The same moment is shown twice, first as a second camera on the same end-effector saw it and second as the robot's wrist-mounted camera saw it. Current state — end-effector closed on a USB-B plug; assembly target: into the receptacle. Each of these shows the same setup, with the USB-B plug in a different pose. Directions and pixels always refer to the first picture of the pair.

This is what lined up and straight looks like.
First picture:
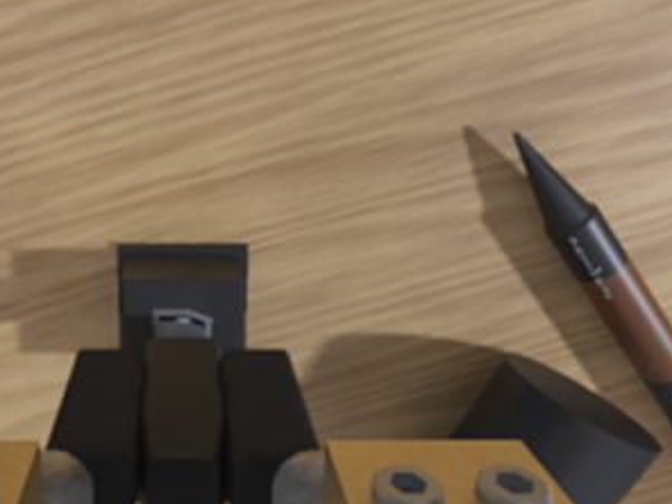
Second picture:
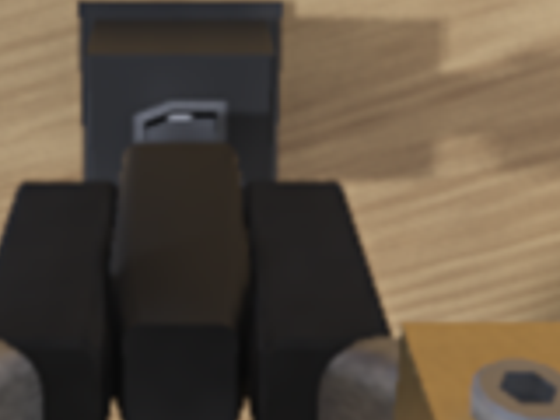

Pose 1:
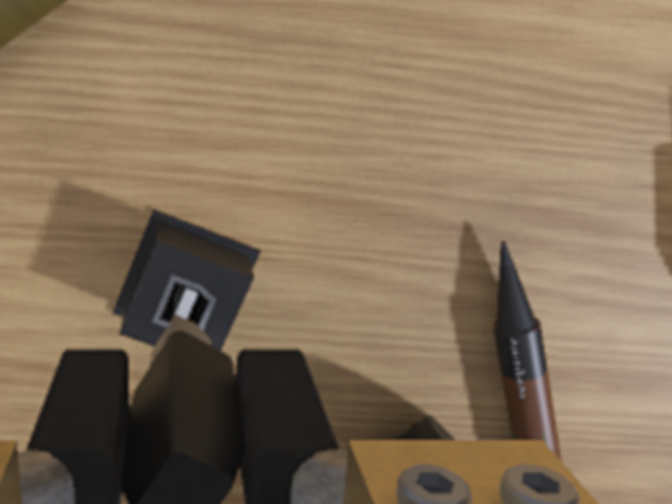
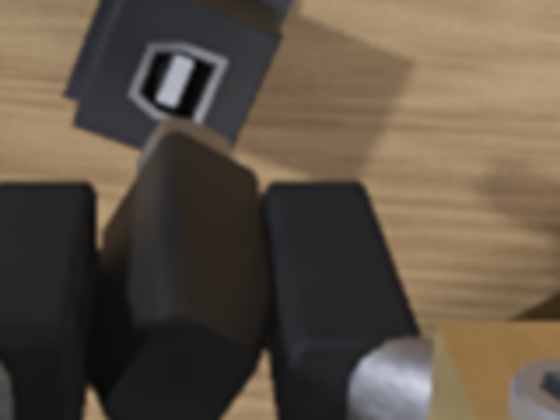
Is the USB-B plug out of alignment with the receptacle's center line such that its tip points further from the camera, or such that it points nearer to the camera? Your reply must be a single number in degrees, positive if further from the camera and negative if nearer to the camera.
0
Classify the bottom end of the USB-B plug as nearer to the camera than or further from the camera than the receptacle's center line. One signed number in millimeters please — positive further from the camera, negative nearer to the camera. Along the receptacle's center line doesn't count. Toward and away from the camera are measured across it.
-1.1
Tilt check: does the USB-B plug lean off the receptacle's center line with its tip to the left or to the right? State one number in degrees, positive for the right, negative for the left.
0
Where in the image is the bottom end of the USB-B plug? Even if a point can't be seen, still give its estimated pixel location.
[182, 342]
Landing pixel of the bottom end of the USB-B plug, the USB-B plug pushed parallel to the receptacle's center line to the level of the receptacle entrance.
[182, 301]
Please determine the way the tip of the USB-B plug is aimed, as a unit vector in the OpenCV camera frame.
[0.00, -0.31, 0.95]
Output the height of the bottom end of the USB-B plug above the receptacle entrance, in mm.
17.6 mm
